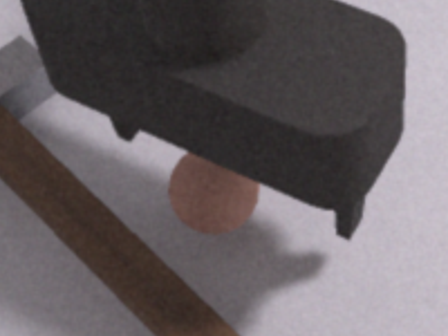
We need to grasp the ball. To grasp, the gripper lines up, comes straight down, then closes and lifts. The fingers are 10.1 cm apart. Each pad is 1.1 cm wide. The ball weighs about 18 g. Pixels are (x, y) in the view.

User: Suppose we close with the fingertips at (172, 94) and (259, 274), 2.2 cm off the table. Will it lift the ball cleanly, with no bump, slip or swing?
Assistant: Yes
